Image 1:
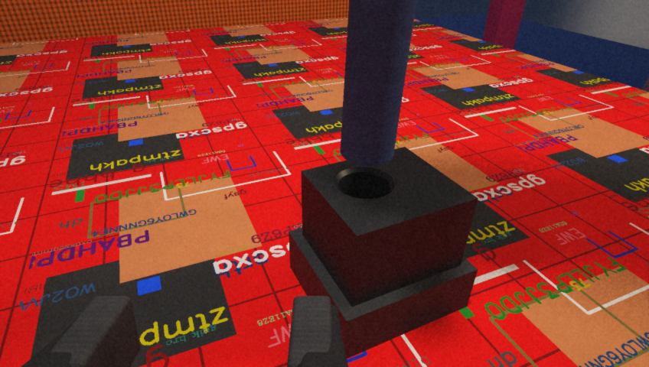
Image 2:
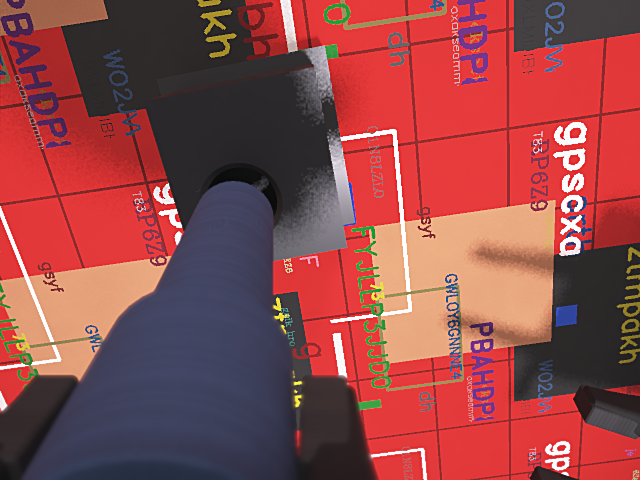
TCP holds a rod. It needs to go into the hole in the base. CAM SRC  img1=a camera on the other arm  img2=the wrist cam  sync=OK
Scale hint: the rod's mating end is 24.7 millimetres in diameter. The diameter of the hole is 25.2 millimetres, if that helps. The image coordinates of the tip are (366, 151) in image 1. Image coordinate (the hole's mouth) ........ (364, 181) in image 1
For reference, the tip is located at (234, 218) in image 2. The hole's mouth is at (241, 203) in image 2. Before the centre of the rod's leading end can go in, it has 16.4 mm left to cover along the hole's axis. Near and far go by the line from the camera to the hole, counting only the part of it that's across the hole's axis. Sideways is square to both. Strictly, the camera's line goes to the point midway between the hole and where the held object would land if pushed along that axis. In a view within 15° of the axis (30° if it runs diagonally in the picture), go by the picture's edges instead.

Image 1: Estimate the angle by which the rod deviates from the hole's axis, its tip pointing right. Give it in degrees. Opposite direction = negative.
-1
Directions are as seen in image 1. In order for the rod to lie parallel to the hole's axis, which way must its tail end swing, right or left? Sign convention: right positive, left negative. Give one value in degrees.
-1
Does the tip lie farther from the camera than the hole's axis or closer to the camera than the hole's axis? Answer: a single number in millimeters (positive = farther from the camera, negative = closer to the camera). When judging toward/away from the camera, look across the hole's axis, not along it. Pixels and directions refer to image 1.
0.0
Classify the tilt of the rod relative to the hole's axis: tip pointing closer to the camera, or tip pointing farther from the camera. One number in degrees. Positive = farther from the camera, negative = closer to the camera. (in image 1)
+3
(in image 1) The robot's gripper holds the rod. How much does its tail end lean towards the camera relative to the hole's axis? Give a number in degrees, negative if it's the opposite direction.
+3
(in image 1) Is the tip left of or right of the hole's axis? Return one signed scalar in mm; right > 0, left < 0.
0.0
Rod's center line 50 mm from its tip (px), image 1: (378, 41)
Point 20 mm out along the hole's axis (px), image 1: (367, 144)
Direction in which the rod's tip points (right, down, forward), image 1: [-0.02, 0.81, 0.58]
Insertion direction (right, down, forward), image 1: [-0.01, 0.84, 0.54]
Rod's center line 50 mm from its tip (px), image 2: (218, 288)
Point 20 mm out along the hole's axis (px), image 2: (233, 222)
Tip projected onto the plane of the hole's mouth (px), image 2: (241, 203)
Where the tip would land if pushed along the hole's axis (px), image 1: (364, 181)
